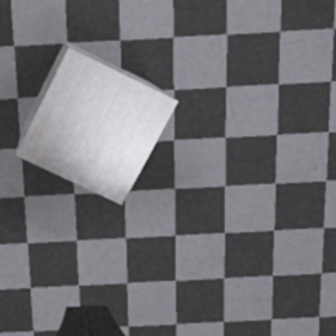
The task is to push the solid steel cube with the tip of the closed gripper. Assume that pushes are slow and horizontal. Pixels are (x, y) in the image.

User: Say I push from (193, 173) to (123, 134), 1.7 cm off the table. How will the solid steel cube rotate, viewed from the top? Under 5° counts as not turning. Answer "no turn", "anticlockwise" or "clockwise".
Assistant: no turn
